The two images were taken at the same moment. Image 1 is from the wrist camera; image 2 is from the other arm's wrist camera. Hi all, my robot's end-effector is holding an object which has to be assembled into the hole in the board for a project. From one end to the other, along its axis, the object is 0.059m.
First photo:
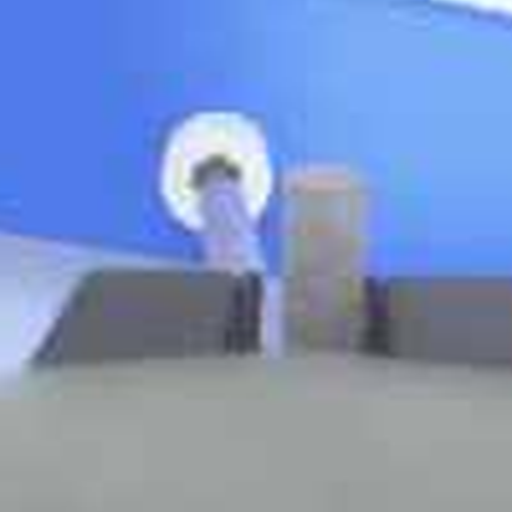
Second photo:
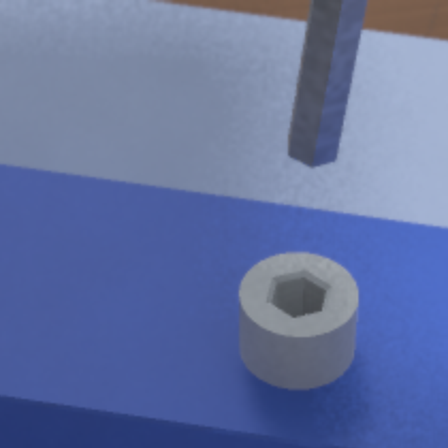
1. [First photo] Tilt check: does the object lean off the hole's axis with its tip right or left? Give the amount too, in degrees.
Left, 6 degrees
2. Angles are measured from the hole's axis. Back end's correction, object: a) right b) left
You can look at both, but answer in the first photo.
b
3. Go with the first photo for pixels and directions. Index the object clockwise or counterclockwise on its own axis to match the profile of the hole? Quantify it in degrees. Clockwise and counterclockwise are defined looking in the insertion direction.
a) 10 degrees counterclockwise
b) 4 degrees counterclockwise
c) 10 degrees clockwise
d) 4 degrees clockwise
c
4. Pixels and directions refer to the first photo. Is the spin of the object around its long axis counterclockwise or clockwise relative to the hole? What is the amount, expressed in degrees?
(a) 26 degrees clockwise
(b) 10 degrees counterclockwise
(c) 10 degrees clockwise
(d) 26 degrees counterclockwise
b
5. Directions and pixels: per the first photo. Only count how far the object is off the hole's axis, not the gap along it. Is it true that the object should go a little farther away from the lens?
Yes
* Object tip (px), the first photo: [219, 198]
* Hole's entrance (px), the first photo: [216, 180]
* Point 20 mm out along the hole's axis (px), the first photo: [208, 259]
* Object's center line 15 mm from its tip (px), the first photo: [236, 266]
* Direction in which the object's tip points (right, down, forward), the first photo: [-0.08, -0.50, 0.86]
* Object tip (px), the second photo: [311, 151]
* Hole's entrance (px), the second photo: [299, 293]
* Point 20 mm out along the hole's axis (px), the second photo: [306, 76]
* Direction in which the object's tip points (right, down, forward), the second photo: [-0.15, 0.59, 0.80]
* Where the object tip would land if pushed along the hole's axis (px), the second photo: [306, 273]
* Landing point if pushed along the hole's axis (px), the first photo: [223, 156]
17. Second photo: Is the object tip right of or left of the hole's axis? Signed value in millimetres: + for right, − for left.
0.5
